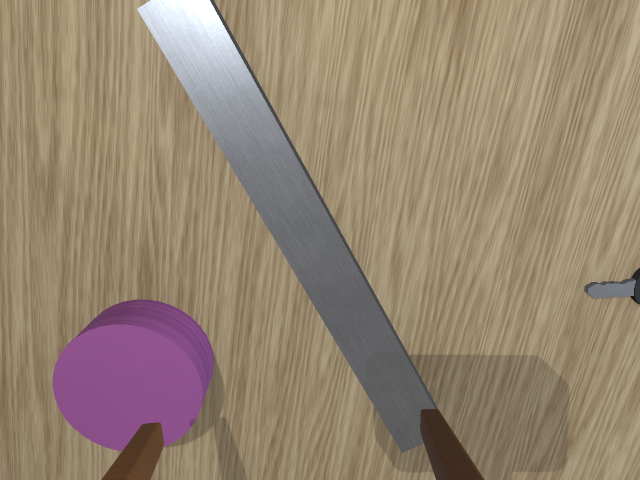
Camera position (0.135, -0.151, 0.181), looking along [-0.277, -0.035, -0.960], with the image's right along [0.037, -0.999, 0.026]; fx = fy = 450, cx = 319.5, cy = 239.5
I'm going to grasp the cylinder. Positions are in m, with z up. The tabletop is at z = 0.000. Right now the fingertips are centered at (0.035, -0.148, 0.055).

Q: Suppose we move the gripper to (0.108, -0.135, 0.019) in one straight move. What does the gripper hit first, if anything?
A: Nothing
